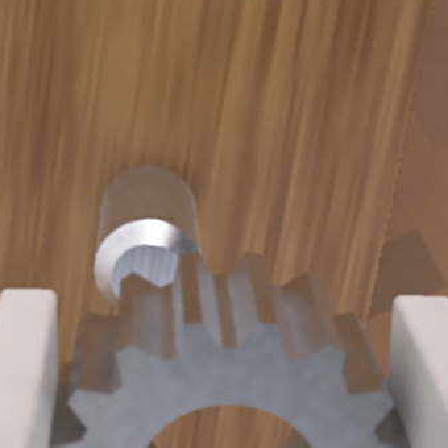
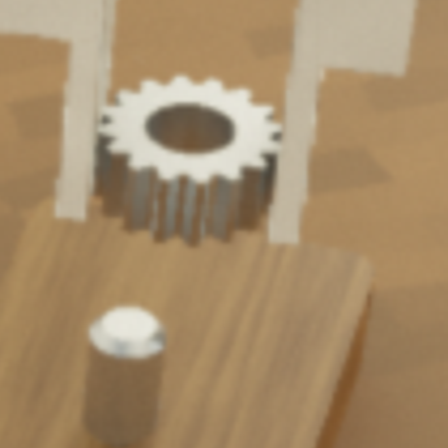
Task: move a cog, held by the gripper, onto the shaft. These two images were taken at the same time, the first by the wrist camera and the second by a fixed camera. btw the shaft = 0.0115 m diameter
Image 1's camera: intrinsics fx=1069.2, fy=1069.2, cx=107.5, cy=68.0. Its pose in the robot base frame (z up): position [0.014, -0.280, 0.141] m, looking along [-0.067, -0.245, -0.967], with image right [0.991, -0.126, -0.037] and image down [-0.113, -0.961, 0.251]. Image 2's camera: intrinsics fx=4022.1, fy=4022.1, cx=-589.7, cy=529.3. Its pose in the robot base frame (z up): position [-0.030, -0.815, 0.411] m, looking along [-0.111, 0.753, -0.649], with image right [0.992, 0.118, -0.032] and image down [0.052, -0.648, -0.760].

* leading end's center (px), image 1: [218, 399]
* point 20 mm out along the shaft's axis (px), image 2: [140, 216]
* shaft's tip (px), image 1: [148, 278]
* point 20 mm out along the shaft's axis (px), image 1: [148, 381]
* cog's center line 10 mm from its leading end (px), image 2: [189, 137]
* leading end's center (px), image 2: [183, 193]

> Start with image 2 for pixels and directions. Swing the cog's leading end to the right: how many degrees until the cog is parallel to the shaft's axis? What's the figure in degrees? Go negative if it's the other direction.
0
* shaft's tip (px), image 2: [129, 324]
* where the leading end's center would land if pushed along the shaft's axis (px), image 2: [168, 324]
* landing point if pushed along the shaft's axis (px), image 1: [203, 270]
